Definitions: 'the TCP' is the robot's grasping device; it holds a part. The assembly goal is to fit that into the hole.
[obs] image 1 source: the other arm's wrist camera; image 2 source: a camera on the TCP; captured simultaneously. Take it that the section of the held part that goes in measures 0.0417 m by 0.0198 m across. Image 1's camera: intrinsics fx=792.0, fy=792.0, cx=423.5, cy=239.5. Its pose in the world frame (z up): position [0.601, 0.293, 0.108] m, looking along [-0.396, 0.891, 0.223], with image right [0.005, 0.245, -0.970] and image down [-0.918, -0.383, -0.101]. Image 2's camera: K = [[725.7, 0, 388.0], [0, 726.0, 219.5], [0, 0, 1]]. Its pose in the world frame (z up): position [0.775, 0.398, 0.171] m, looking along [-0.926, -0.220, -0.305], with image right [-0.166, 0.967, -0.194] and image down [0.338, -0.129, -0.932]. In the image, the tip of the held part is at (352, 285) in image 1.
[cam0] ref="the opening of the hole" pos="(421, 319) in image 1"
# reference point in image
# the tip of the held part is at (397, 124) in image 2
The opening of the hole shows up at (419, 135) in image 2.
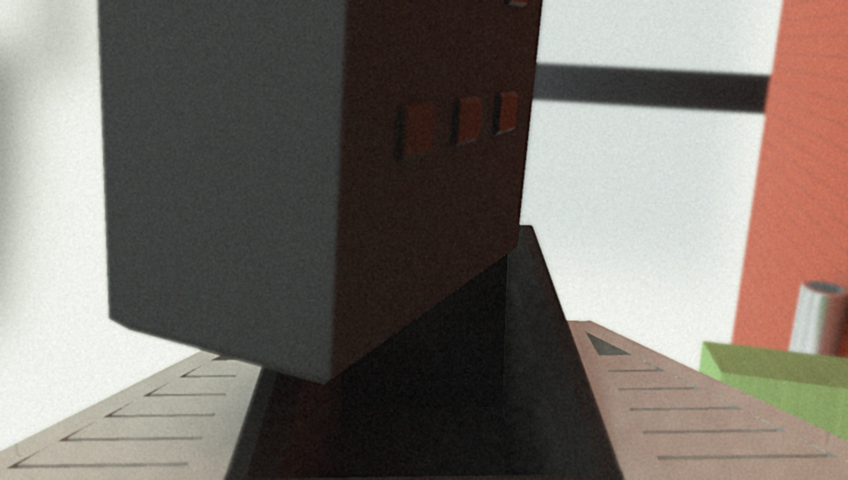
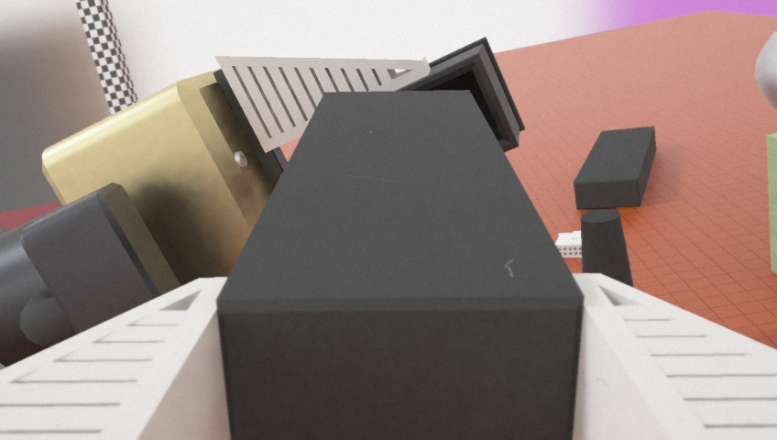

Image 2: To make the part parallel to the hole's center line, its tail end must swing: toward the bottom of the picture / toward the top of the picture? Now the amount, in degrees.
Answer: up, 0.6 degrees
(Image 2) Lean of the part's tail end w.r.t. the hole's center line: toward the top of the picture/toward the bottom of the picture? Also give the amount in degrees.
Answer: down, 0.6 degrees
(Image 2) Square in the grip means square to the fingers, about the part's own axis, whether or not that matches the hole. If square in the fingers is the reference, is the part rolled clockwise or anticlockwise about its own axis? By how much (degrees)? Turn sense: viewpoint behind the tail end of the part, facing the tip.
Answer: 0.0 degrees
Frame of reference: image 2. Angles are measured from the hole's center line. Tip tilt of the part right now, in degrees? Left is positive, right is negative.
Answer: +9.2°
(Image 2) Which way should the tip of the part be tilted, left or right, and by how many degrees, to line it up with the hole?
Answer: Right, 9.2 degrees
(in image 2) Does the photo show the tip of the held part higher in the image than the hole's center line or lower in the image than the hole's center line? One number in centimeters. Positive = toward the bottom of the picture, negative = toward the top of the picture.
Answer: -0.45
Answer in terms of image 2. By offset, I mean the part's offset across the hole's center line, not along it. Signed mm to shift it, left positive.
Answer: -5.8 mm
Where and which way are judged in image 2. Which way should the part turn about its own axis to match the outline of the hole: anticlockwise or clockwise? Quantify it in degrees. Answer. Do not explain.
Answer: anticlockwise, 25.0 degrees
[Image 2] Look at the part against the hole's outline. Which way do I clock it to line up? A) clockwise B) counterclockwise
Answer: B
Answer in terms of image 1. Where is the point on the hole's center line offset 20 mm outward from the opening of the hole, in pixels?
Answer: (419, 130)
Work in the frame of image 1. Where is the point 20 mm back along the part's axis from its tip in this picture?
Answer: (362, 74)
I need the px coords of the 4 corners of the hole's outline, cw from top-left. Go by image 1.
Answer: (332, 236), (508, 234), (569, 457), (276, 461)
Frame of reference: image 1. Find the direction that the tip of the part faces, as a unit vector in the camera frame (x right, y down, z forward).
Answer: [-0.07, 0.96, 0.26]
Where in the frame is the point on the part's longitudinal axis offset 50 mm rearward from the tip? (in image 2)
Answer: (397, 170)
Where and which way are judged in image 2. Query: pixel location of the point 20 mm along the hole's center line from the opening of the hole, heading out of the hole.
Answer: (409, 151)
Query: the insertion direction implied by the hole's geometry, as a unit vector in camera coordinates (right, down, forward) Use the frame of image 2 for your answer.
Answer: [0.17, -0.32, 0.93]
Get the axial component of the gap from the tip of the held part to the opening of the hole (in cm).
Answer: 0.56 cm
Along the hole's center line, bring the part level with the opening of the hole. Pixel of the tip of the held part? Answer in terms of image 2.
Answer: (400, 120)
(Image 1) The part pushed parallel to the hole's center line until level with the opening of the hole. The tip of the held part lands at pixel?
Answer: (354, 336)
